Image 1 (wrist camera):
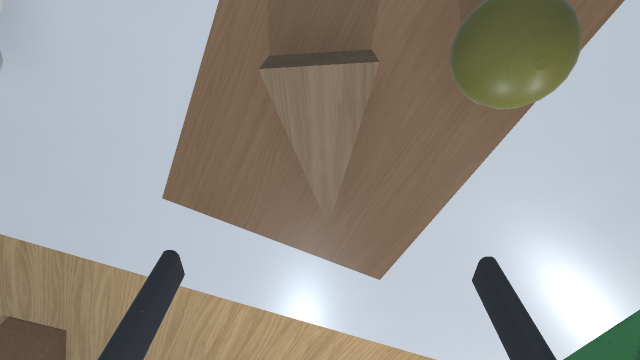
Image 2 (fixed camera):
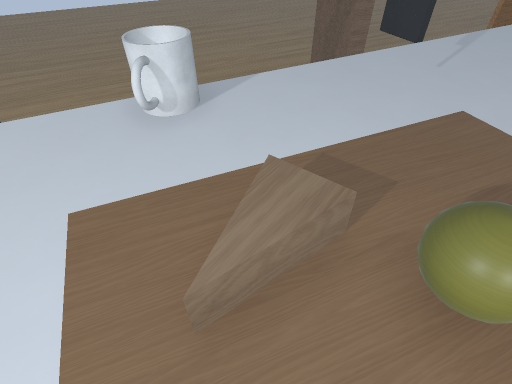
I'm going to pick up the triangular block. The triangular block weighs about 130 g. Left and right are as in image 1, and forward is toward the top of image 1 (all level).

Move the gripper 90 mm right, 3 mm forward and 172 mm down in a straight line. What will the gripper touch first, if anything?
The ball
